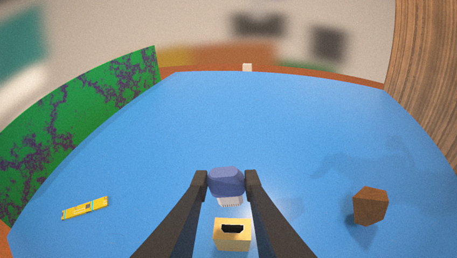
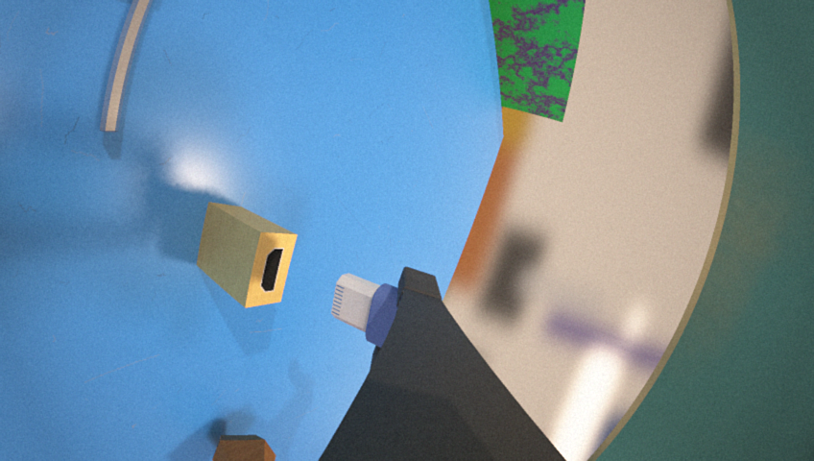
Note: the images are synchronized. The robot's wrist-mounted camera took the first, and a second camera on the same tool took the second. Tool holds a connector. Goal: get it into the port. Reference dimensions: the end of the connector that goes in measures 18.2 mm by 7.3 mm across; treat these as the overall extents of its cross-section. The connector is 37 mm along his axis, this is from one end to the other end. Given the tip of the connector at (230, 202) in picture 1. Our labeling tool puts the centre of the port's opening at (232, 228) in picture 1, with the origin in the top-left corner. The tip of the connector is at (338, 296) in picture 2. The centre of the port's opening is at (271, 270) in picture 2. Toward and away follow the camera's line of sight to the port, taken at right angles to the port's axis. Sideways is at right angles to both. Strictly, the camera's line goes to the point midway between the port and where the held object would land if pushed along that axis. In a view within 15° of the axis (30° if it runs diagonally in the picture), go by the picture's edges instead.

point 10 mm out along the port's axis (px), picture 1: (231, 224)
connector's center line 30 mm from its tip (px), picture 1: (225, 179)
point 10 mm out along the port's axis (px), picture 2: (287, 280)
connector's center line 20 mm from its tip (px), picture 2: (383, 315)
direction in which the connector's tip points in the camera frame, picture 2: [-0.89, -0.25, 0.39]
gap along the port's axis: 28.4 mm
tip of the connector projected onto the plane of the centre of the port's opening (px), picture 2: (288, 268)
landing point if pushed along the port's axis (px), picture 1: (232, 218)
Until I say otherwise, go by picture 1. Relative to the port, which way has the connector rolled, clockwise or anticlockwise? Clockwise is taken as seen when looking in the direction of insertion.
anticlockwise
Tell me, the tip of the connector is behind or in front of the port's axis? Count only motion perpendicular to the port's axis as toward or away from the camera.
behind
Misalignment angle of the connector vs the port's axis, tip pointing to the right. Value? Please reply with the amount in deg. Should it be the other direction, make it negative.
4
